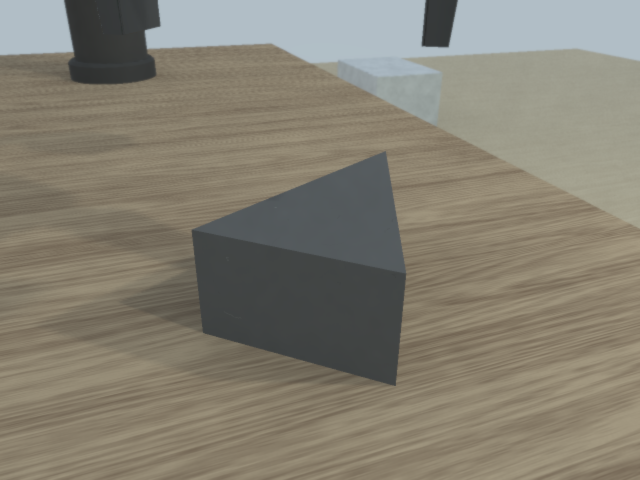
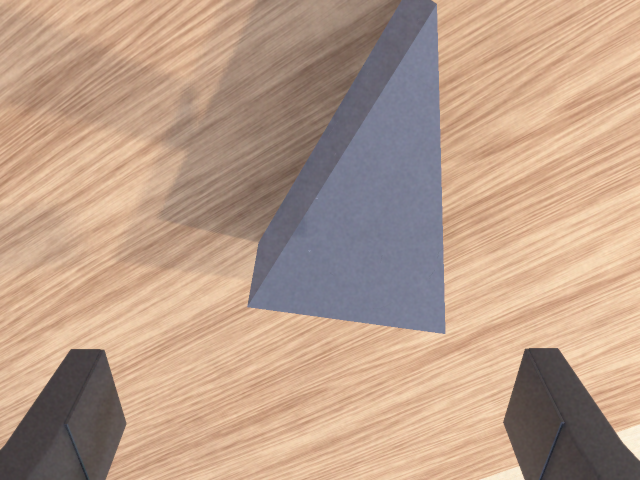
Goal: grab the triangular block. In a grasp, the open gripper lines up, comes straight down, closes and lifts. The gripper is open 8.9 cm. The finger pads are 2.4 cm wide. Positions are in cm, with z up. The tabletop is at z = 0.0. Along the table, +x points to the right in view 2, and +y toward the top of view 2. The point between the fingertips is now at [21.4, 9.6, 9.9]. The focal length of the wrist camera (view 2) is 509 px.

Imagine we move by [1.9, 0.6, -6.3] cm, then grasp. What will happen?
It's held firmly, and lifts cleanly.

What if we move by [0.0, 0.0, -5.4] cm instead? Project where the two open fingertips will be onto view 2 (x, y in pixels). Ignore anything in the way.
[173, 253] and [456, 253]

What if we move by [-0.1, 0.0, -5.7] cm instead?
[171, 248] and [450, 248]

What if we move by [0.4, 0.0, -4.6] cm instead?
[179, 268] and [474, 267]
